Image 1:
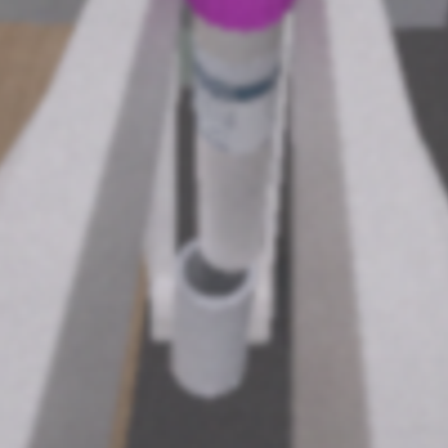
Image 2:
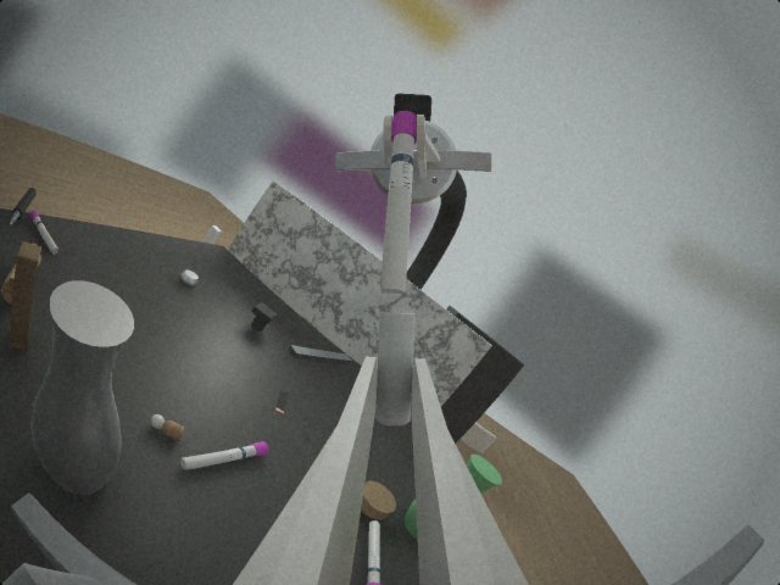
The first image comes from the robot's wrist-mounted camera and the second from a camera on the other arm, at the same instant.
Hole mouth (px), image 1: (216, 269)
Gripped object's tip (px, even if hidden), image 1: (231, 244)
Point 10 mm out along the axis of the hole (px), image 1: (218, 240)
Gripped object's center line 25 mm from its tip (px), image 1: (234, 177)
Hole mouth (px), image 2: (397, 313)
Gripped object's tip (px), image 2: (392, 291)
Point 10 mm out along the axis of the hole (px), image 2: (398, 286)
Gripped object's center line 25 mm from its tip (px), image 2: (397, 229)
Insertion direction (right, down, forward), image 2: [-0.04, 1.00, -0.08]
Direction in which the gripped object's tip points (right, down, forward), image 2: [-0.08, 0.98, -0.20]
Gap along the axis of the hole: 8.0 mm
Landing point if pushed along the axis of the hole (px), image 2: (391, 312)
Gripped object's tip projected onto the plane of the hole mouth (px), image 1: (229, 268)
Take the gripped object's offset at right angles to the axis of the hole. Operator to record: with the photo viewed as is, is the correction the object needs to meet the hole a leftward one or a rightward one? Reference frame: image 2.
Rightward
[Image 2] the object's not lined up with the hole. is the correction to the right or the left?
to the right
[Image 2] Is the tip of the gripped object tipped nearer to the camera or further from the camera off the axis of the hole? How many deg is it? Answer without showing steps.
7° nearer
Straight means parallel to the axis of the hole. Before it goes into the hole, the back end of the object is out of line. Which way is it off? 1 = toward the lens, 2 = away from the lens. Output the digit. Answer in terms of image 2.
2
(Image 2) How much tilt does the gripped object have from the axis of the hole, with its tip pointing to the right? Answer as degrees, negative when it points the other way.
-2
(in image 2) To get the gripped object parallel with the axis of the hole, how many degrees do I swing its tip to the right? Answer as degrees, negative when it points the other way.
2
